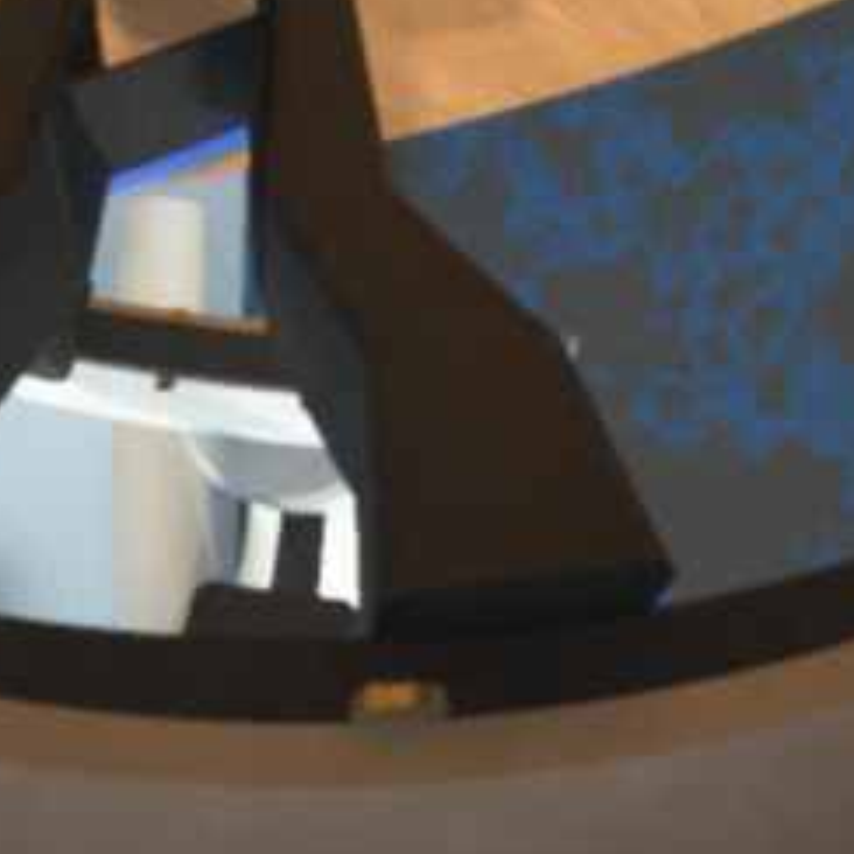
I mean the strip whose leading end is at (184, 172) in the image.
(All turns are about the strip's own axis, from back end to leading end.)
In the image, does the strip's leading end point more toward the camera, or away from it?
Away
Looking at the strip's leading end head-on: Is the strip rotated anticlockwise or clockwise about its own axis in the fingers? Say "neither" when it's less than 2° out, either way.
Clockwise
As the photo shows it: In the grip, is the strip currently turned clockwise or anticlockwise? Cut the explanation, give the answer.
Anticlockwise
